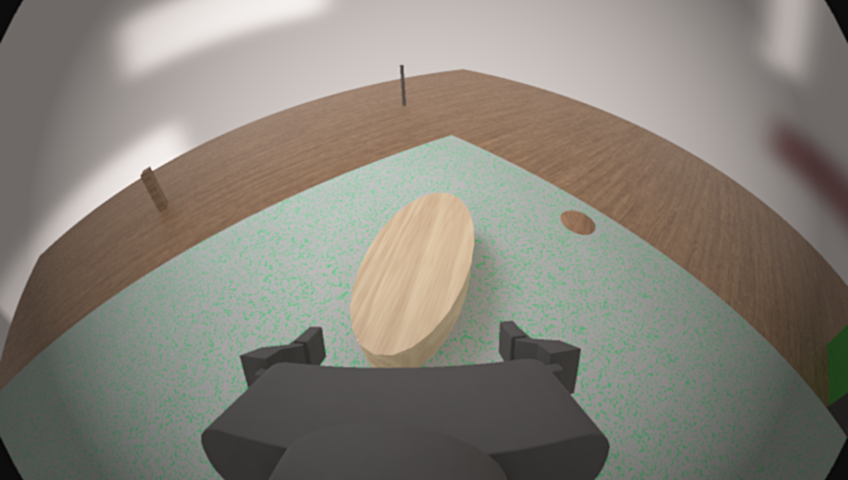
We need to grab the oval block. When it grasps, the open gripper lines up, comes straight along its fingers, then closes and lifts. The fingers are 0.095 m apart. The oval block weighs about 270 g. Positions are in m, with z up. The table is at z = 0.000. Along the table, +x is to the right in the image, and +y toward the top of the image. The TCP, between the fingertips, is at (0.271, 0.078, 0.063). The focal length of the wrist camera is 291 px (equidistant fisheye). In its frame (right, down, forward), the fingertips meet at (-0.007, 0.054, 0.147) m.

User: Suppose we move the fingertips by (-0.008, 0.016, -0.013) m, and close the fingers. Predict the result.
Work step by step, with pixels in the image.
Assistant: Open fingertips: (323, 327) and (478, 324)
Their height above the table: 0.050 m
Way in: clear.
Between the pads: nothing. They close 0.007 m to the side of it.
Answer: The fingers miss it, and close on air.

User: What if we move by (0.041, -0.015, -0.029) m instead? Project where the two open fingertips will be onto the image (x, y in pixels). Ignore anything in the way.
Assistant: (401, 388) and (555, 374)

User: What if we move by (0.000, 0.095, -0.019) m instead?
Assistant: (356, 247) and (475, 242)

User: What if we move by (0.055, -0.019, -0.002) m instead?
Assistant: (423, 380) and (594, 358)

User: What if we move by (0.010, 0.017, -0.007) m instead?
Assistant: (348, 323) and (508, 317)

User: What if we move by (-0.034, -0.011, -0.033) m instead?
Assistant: (290, 375) and (436, 379)

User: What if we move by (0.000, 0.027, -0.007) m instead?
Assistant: (336, 309) and (491, 304)

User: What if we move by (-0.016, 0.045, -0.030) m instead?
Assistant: (328, 305) and (459, 302)
